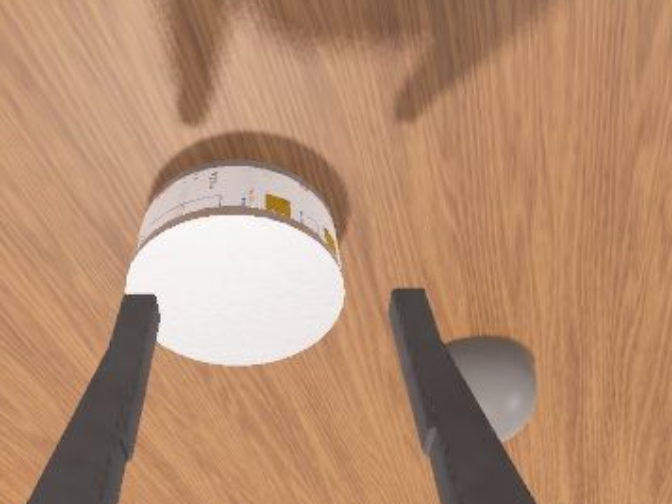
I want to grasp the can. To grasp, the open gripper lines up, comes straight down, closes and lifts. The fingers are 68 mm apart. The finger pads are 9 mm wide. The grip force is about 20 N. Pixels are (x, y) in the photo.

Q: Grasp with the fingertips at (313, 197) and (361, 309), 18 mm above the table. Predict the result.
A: A finger catches its edge, and pushes it aside.
